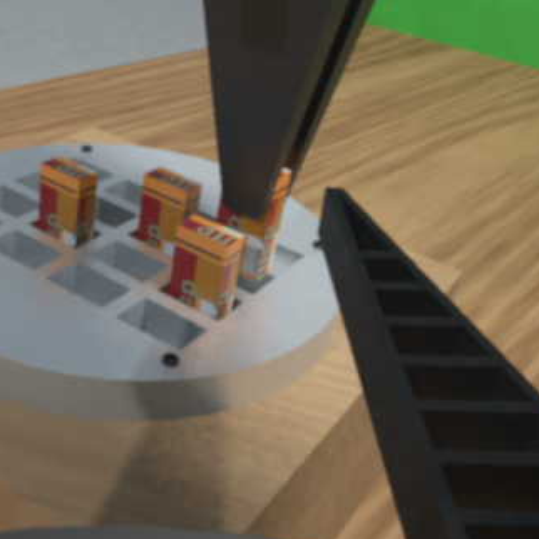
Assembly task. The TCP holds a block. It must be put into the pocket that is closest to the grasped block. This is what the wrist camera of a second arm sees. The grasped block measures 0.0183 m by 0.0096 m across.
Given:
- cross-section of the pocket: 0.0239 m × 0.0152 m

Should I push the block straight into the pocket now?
Yes. It's lined up and straight, so push it straight in.

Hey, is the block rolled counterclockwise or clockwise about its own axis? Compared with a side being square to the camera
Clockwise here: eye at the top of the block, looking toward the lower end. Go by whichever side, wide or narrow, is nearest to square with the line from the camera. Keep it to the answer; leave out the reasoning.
clockwise
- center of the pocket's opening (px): [234, 271]
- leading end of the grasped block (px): [239, 265]
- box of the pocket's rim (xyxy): [193, 250, 276, 294]
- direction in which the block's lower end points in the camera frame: [-0.09, 0.88, 0.47]
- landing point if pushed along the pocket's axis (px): [238, 273]
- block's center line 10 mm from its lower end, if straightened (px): [244, 240]
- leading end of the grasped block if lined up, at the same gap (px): [236, 264]
